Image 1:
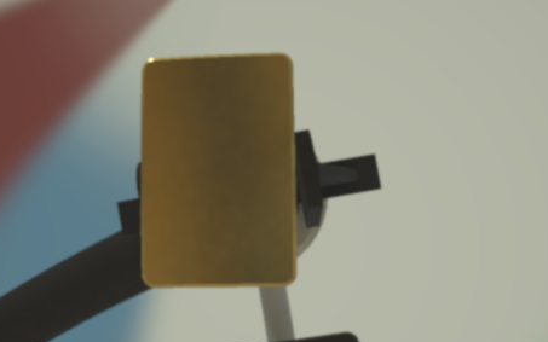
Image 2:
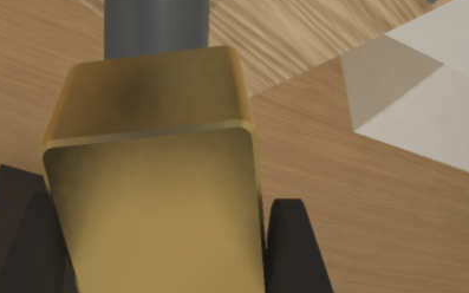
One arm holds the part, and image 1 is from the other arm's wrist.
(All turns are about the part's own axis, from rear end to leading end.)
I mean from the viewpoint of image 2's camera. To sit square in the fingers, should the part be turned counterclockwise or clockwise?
Clockwise

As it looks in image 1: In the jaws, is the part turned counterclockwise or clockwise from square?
Clockwise
